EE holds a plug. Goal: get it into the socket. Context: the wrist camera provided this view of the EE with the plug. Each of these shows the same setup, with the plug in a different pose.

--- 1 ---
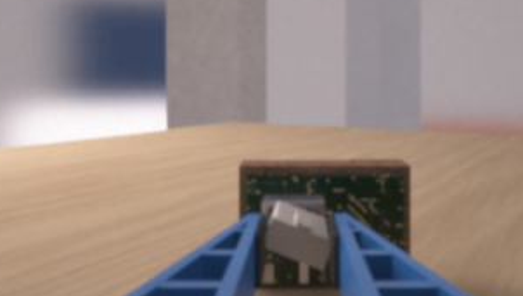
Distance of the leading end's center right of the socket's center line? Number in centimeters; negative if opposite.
0.13
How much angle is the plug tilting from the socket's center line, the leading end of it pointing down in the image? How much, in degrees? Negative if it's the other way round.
0
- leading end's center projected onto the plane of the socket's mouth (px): (297,215)
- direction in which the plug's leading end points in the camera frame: [0.00, 0.00, 1.00]

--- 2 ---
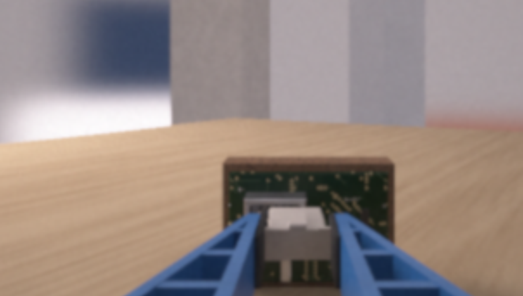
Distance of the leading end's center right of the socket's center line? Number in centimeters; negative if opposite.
0.62
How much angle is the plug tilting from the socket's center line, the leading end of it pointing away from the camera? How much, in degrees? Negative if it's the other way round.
0
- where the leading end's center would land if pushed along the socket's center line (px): (295,215)
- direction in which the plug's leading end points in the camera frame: [-0.04, -0.01, 1.00]
